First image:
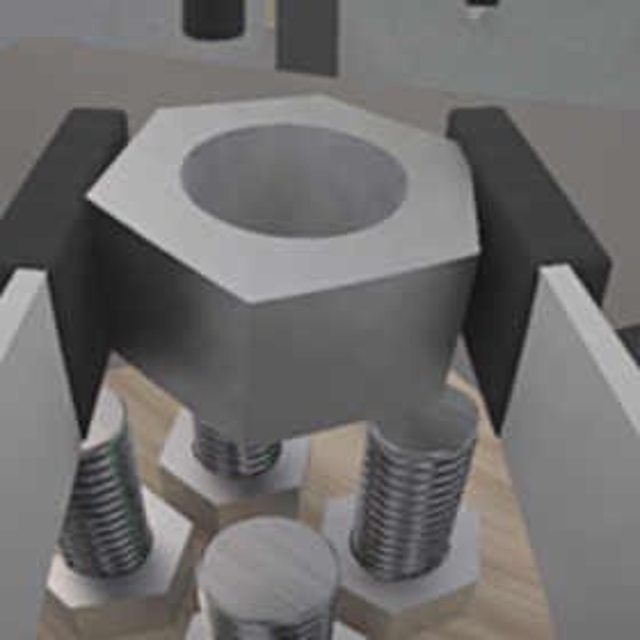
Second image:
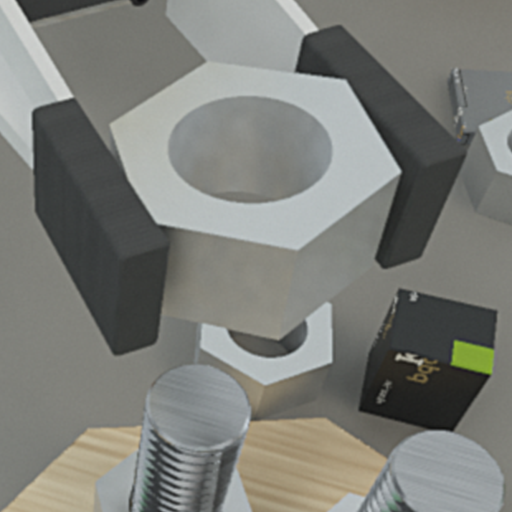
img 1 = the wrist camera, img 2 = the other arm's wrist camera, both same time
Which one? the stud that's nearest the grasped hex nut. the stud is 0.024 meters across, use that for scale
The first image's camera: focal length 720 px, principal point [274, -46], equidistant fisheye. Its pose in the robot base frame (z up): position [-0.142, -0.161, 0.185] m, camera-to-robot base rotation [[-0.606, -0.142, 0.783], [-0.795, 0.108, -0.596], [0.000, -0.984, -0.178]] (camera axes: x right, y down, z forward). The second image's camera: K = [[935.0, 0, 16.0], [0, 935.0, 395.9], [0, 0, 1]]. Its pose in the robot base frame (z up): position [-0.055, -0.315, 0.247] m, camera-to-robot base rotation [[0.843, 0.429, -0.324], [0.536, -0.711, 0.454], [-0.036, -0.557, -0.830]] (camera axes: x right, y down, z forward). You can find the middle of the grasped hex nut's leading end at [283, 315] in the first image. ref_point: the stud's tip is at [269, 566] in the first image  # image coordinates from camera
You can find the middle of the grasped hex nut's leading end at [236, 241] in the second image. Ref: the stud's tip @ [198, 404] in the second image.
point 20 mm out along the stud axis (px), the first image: [268, 501]
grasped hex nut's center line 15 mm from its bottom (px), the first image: [291, 215]
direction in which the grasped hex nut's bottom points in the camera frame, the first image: [-0.05, 0.97, 0.22]
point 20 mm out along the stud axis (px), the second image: [210, 350]
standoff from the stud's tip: 55.5 mm
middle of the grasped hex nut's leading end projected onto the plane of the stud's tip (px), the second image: [196, 417]
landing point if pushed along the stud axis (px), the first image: [281, 553]

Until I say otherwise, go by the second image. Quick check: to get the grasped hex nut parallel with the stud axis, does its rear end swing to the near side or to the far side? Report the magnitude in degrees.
0.2° to the near side

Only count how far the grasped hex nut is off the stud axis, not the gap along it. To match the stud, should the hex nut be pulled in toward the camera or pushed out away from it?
Pushed out

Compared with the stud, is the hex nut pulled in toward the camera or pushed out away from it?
Pulled in

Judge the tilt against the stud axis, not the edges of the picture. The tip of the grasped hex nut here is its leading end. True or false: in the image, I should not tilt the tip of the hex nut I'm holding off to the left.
False

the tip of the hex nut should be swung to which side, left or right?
left
